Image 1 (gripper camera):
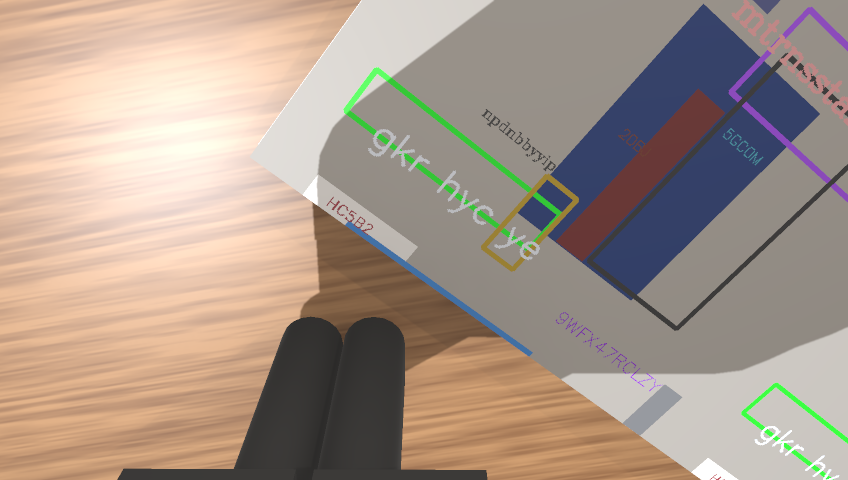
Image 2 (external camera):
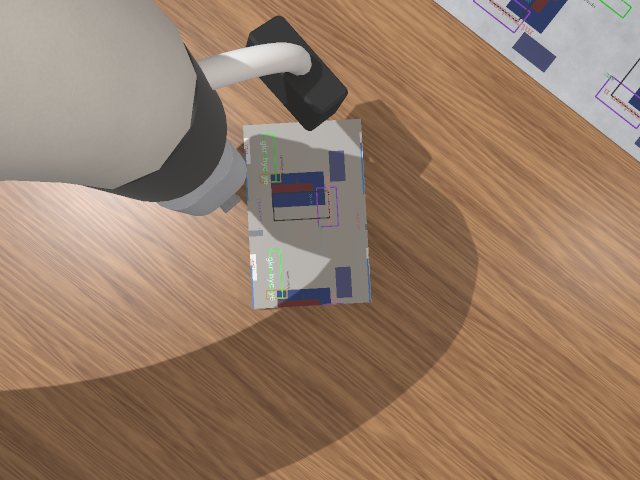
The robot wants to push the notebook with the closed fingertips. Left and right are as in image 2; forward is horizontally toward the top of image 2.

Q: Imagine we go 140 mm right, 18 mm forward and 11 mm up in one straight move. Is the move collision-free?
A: No.
